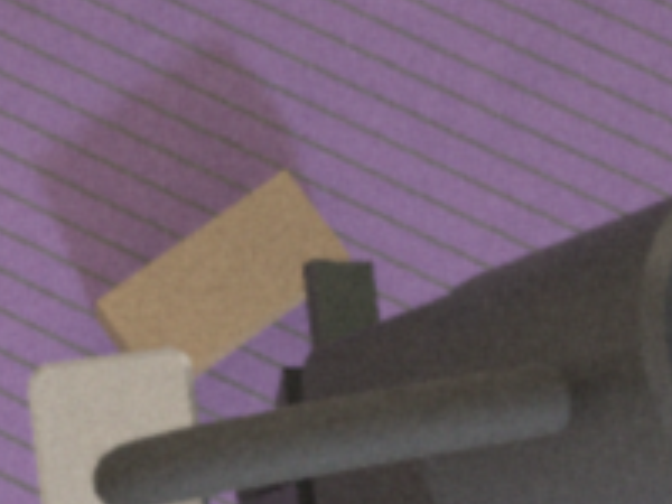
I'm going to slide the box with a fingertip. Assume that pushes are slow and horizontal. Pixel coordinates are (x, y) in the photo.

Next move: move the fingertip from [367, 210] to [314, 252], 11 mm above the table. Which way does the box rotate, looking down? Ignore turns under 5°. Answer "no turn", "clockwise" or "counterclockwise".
no turn
